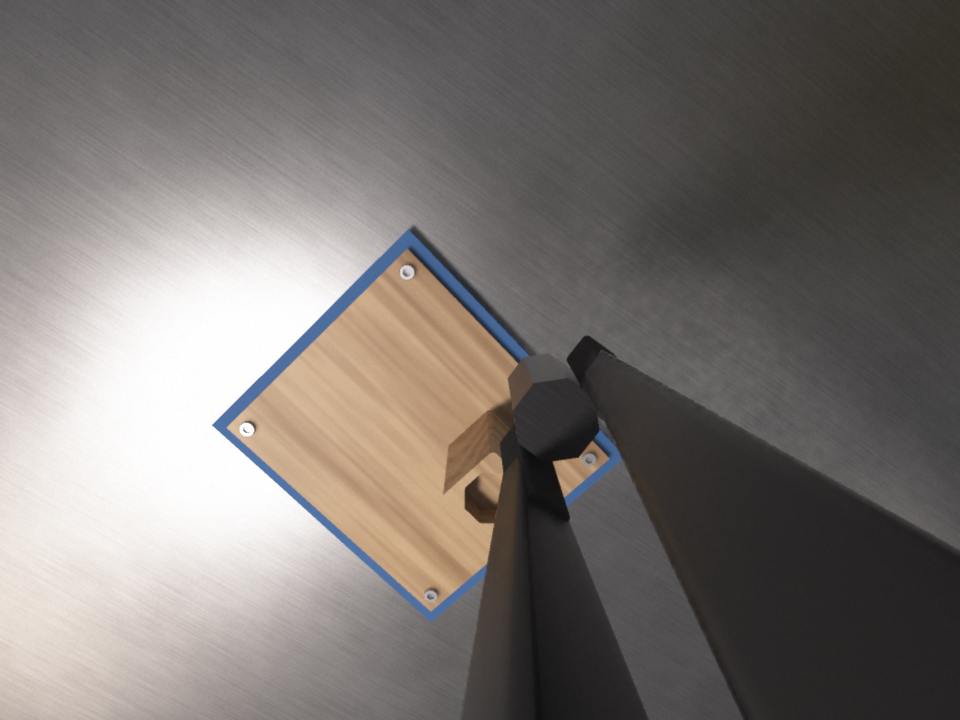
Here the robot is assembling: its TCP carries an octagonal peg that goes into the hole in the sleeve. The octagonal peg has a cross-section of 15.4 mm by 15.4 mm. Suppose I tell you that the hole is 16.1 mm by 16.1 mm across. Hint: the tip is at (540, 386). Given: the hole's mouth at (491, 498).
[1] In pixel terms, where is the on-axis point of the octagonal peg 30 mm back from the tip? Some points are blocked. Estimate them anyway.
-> (553, 414)

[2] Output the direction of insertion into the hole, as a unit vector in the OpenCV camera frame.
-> [-0.01, -0.24, 0.97]

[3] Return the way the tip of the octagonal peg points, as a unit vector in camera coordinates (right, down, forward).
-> [0.01, -0.15, 0.99]

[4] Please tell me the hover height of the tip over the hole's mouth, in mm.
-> 25.0 mm

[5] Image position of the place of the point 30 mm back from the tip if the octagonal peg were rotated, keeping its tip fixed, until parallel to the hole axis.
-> (556, 427)

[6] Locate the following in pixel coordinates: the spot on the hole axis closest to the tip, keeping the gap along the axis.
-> (494, 541)

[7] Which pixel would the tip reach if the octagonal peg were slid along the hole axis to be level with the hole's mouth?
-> (531, 362)

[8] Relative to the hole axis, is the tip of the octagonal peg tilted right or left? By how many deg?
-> right, 1 degree

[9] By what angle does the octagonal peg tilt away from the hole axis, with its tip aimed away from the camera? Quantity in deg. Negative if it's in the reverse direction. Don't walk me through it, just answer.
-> 5

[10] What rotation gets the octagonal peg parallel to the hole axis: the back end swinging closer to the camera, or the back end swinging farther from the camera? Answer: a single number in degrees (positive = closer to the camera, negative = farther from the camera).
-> -5

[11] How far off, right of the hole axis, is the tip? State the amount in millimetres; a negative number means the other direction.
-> 18.0

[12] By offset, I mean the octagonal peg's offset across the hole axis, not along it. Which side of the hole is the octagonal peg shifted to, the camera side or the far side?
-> The camera side, 39.1 mm.

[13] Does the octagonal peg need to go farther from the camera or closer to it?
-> Farther from the camera, by 39.1 mm.
